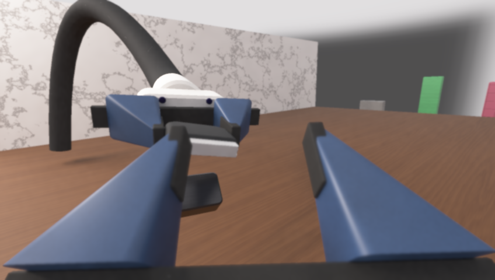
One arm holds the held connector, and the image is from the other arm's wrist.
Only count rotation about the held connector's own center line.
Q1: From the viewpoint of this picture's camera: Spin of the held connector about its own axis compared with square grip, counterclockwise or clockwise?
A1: clockwise
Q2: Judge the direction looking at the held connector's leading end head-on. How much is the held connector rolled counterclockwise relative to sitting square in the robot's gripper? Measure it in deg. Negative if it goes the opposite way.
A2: -8.1
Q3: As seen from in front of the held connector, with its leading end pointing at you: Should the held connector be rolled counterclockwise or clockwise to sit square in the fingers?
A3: counterclockwise
